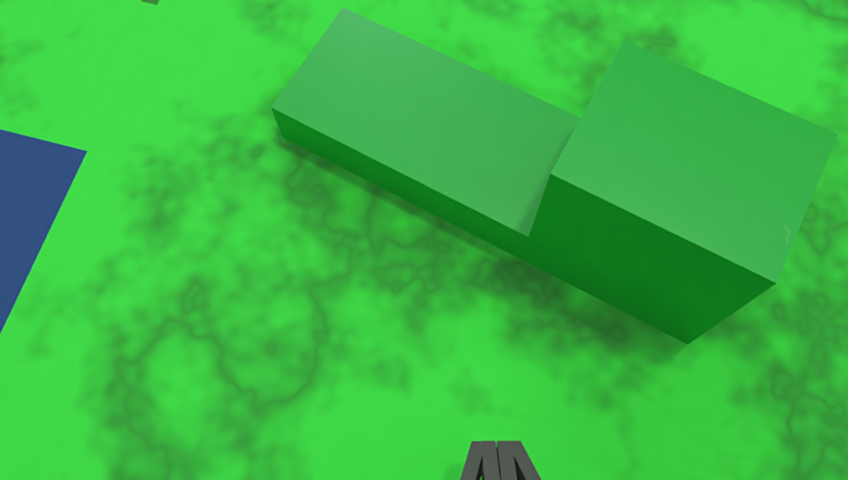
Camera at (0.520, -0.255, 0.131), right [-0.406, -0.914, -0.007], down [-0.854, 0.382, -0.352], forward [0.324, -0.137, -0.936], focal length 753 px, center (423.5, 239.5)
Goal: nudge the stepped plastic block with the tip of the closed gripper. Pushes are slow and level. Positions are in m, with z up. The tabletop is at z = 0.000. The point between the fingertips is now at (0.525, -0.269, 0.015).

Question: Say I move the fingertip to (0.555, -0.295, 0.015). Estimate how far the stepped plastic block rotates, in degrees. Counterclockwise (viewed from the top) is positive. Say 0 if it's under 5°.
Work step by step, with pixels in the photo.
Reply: The push goes from (495, 450) to (560, 213).
In the photo, it goes mostly up.
The center of mass is at (574, 177).
The push's line passes through the center of mass.
Pushing up, through the center of mass, slides it with almost no turn.
Answer: 0
